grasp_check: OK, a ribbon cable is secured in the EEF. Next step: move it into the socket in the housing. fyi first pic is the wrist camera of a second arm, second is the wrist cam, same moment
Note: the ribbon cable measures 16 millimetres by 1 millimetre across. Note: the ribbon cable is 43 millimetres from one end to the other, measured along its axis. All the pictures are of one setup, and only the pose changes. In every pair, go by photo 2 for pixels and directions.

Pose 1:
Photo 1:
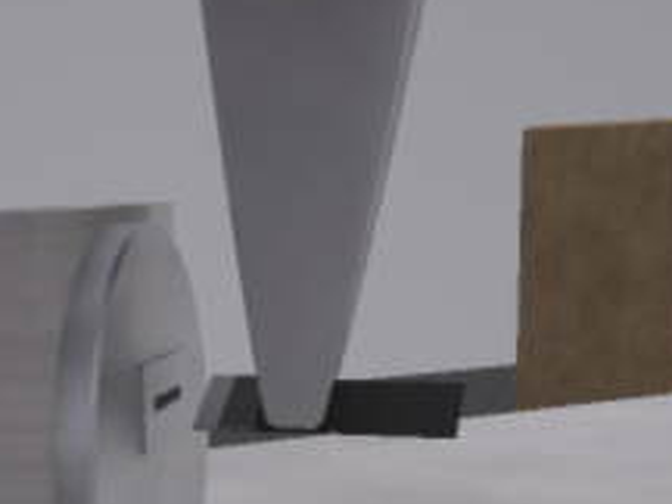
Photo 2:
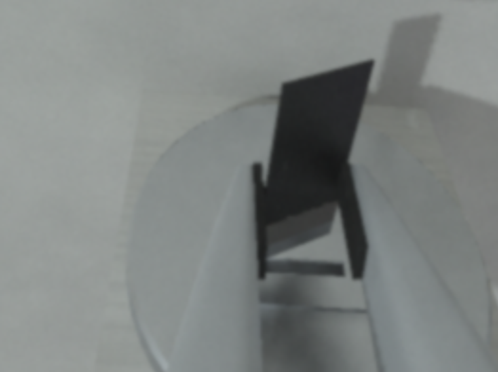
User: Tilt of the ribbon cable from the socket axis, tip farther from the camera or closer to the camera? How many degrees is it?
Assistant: 1° closer
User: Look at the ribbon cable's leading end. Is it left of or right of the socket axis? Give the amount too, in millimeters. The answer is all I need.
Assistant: 2.2 mm left
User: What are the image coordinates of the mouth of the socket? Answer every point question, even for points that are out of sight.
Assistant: (299, 266)

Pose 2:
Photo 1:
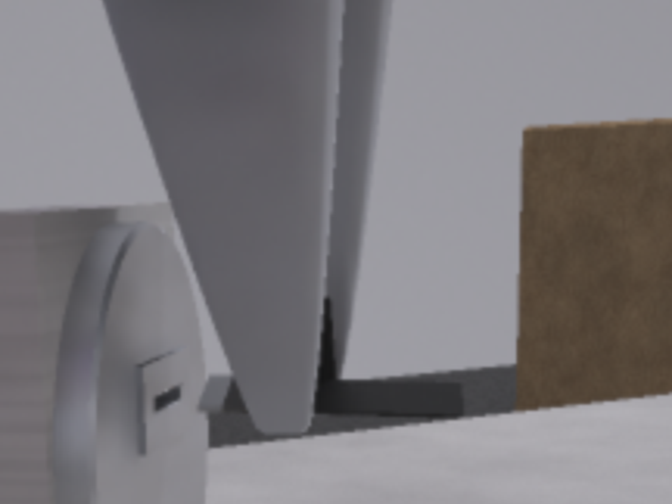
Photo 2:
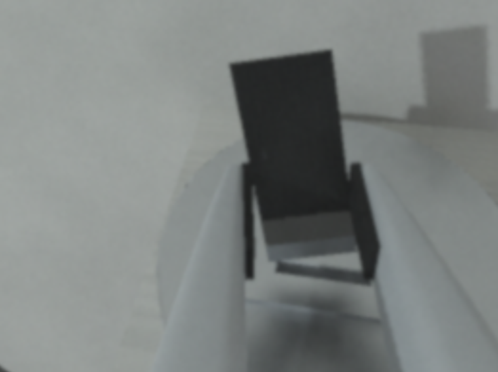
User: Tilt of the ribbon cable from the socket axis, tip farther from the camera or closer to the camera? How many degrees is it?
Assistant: 3° closer
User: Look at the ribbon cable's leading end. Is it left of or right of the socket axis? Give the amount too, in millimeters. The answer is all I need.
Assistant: 1.9 mm left
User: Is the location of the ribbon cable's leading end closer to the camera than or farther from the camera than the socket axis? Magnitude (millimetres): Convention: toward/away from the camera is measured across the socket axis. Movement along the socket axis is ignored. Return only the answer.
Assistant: 0.7 mm closer
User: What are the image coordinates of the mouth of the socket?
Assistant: (322, 272)

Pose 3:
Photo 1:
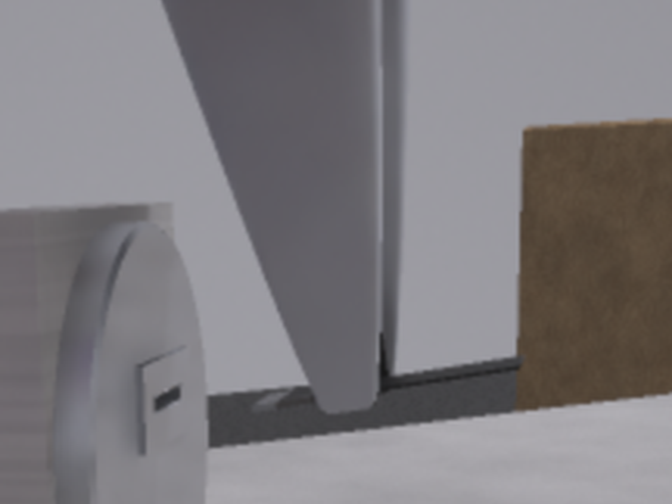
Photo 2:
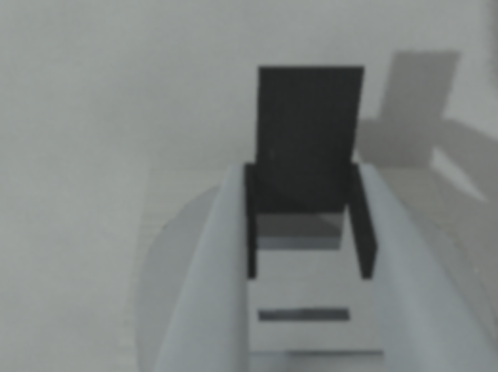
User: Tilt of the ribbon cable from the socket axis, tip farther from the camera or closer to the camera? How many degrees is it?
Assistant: 9° farther
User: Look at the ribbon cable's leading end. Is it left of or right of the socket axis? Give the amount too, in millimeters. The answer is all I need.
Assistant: 2.0 mm left
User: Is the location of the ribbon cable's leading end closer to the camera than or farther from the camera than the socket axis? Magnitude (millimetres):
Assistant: 0.5 mm farther
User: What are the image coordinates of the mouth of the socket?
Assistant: (303, 314)

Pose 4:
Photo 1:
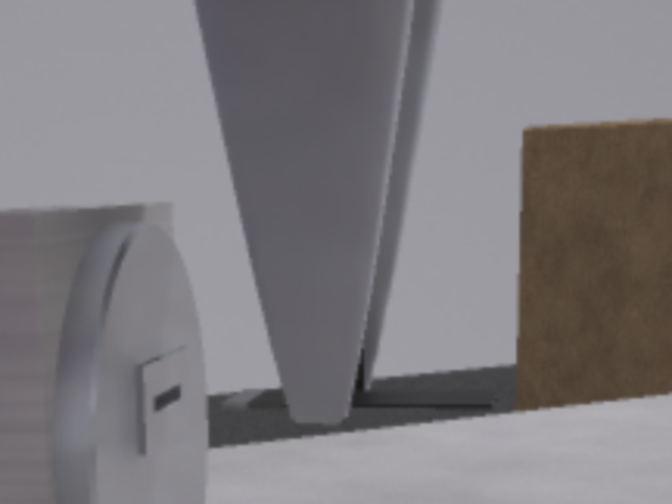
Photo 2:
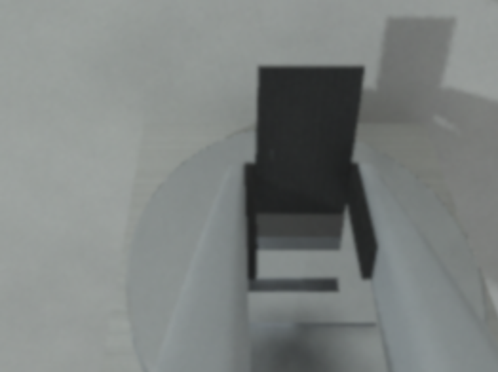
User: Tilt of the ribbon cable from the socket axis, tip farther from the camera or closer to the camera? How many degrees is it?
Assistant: 0°
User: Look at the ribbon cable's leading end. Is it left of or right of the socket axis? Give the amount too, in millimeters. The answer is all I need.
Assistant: 0.0 mm
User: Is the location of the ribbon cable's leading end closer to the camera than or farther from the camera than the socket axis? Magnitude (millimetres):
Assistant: 0.1 mm closer
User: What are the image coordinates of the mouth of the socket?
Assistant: (293, 284)

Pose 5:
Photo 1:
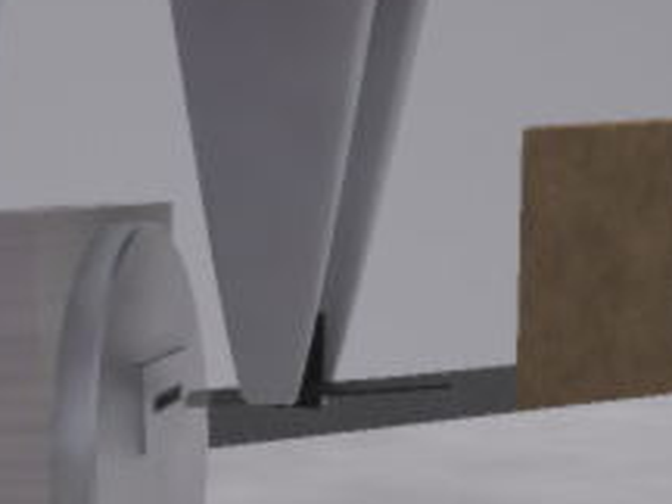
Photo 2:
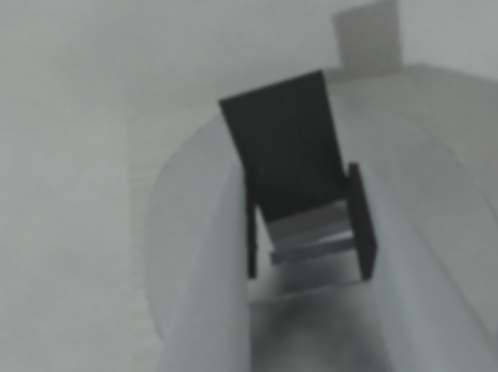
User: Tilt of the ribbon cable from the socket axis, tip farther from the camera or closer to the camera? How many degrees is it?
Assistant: 6° farther
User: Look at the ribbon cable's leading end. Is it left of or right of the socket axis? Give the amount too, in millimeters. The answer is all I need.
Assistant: 0.1 mm left
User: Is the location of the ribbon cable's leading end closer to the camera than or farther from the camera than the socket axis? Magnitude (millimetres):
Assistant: 0.0 mm
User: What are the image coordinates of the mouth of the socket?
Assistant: (315, 249)
